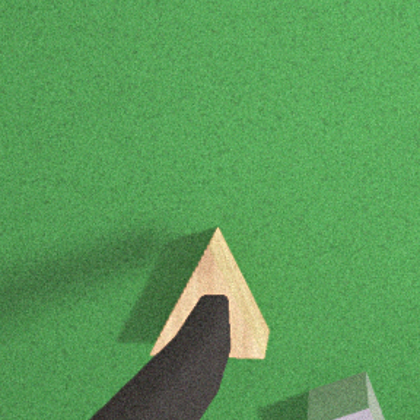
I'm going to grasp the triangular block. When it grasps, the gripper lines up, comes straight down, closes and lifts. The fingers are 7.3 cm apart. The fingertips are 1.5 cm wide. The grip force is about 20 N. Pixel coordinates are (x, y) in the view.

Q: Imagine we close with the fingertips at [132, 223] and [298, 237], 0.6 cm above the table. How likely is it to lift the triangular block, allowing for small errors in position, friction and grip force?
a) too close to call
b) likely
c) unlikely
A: a
